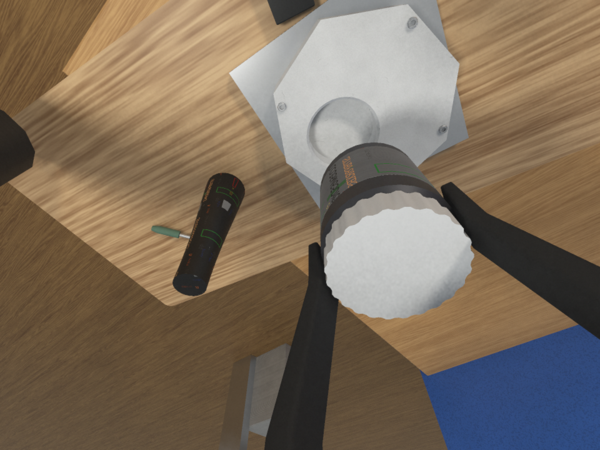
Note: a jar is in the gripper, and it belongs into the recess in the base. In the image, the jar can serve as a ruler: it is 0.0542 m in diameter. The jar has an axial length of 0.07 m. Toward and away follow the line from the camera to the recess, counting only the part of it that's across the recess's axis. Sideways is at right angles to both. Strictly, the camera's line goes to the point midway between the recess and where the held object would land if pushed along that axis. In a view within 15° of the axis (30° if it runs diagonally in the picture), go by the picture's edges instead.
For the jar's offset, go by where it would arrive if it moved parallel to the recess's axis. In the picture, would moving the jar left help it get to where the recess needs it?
Yes
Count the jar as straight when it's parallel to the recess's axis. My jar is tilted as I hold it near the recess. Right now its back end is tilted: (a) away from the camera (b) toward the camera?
b
